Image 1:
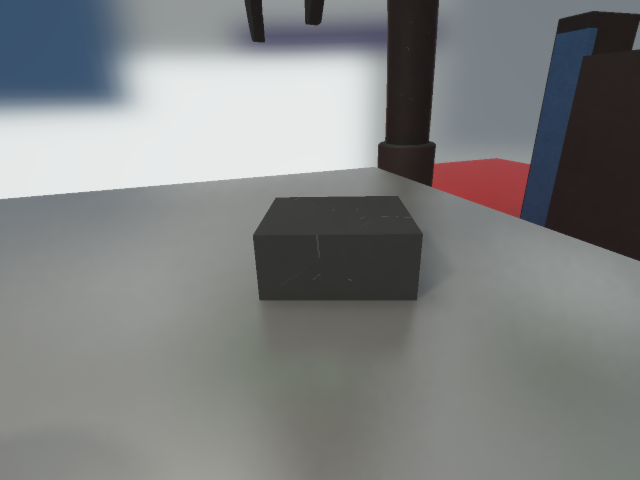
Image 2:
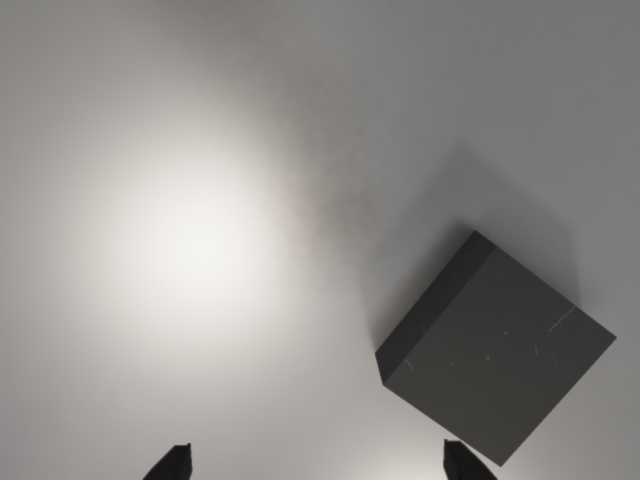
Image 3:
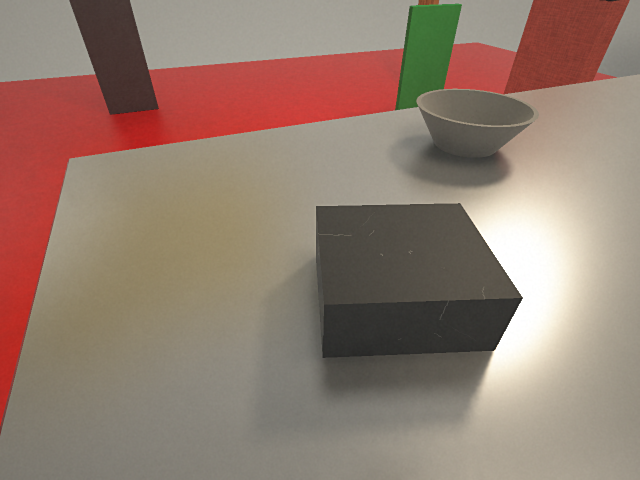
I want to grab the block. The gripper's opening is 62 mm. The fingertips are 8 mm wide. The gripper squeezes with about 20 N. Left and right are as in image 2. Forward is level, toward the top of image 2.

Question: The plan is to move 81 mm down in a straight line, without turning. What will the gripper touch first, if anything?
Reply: Nothing
